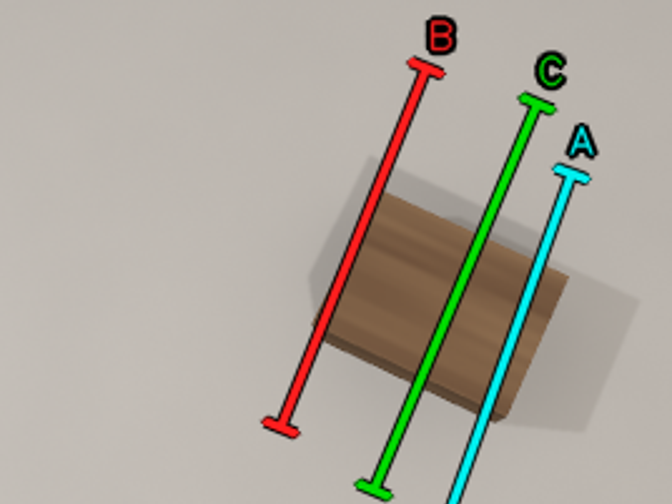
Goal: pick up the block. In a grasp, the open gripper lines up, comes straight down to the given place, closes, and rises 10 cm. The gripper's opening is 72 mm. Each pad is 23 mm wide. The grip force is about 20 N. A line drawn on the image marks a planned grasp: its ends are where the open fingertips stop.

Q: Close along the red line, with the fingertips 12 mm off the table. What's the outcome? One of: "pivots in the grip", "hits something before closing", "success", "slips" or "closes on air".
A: success
